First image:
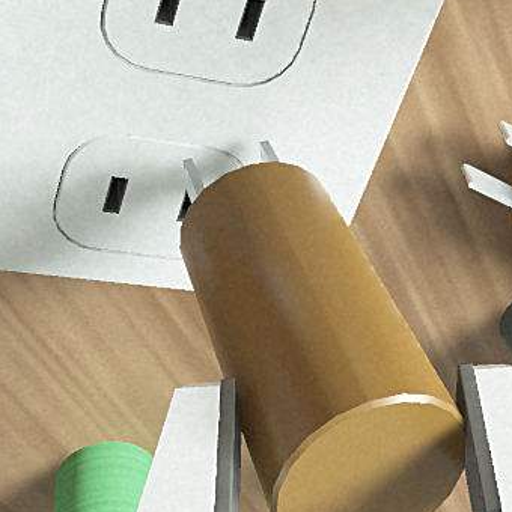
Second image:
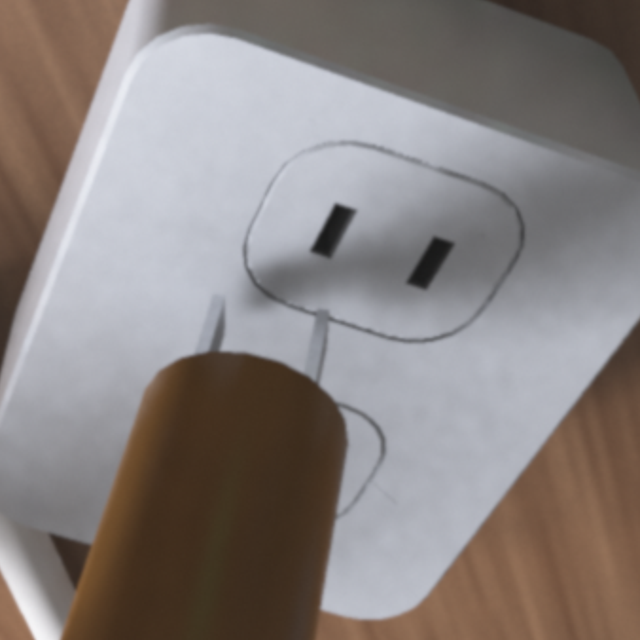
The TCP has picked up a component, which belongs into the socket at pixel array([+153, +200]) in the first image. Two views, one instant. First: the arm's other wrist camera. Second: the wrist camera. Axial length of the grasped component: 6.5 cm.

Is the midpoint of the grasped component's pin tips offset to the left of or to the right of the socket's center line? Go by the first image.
right
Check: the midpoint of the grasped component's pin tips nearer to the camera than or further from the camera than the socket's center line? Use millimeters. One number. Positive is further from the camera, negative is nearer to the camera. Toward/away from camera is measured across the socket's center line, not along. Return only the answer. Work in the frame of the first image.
-9
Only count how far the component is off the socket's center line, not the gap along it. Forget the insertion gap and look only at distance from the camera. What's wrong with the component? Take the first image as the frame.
Too close to the camera.
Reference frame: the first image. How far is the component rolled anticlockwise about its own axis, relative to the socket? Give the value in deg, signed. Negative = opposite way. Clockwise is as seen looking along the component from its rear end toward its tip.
20.3
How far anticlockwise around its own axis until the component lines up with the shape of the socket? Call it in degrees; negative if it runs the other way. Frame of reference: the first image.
-20.3
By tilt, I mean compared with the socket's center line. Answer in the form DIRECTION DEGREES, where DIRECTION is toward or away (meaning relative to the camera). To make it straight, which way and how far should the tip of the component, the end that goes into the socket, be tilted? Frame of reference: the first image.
toward 4.3
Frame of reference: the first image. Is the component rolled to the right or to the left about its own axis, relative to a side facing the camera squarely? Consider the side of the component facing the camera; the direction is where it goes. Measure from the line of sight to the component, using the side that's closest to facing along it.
right
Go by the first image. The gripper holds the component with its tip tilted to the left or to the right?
The tip is tilted to the left.
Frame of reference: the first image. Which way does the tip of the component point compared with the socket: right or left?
Left
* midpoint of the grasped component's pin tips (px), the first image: [227, 164]
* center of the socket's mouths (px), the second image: [381, 247]
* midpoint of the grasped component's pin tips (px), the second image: [270, 319]
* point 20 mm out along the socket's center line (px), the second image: [395, 357]
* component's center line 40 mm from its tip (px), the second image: [202, 590]
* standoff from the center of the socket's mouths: 4 mm
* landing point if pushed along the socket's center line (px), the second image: [270, 299]
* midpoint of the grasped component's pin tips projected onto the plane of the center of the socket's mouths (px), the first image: [225, 150]
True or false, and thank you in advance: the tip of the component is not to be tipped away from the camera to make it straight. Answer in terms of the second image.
False
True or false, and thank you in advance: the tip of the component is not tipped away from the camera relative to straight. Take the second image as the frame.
True
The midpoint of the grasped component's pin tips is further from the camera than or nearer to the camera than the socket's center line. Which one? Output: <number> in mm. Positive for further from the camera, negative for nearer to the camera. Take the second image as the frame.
7
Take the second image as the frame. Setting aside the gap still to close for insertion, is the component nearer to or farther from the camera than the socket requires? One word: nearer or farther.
farther
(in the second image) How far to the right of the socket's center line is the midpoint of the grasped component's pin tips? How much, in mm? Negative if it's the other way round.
-14
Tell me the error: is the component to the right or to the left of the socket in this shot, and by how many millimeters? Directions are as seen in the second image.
To the left, 14 millimeters
